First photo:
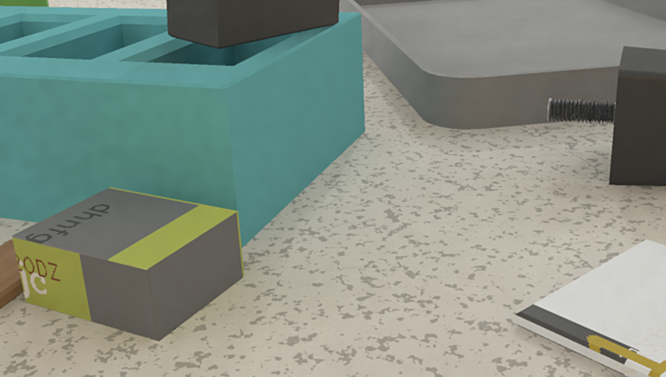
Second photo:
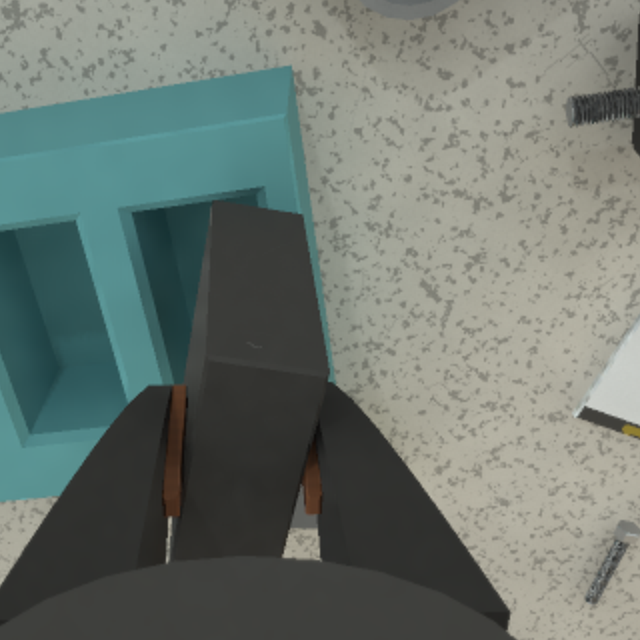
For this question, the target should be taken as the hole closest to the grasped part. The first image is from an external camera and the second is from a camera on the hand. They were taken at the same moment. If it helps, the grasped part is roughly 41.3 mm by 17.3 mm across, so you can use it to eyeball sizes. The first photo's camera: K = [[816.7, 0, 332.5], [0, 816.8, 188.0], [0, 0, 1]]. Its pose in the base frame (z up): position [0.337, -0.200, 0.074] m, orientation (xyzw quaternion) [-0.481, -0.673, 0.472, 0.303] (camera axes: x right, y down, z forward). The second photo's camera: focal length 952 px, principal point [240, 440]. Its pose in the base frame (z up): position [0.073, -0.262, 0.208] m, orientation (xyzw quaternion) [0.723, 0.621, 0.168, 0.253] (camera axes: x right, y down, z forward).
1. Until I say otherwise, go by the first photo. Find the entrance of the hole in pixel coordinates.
[230, 38]

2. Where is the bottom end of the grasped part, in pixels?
[257, 30]

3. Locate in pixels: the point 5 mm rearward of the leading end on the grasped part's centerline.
[257, 9]

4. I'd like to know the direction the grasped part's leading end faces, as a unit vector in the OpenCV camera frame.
[-0.03, 0.92, 0.39]

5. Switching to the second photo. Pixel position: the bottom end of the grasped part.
[239, 303]

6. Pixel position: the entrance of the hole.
[215, 319]

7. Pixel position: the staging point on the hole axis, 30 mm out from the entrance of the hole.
[200, 398]

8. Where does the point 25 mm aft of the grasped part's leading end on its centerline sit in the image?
[240, 365]

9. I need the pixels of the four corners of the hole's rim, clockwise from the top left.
[129, 216], [255, 197], [292, 411], [181, 423]

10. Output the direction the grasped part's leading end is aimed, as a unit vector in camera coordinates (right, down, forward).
[-0.01, -0.56, 0.83]

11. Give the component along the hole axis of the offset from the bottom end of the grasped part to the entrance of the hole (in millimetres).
1

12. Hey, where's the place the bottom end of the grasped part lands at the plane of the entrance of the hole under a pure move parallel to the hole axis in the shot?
[240, 300]

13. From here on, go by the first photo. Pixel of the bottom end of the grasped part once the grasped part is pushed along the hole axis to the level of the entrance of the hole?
[257, 36]

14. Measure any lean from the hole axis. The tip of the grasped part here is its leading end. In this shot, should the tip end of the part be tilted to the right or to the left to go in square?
It should be tilted to the right.

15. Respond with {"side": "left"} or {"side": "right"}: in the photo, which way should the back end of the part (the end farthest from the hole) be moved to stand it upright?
{"side": "left"}

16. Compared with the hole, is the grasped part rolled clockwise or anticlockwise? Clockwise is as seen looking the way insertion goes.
clockwise

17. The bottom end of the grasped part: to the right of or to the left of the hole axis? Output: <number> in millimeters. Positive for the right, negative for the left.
7

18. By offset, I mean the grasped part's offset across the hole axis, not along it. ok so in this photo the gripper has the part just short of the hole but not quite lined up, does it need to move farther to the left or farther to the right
farther to the left

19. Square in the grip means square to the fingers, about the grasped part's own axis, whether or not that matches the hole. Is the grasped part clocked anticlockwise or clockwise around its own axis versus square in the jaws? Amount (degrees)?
11° clockwise

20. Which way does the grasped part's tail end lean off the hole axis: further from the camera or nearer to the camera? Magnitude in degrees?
2° nearer

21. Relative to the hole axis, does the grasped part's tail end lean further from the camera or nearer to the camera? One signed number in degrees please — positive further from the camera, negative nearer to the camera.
-2
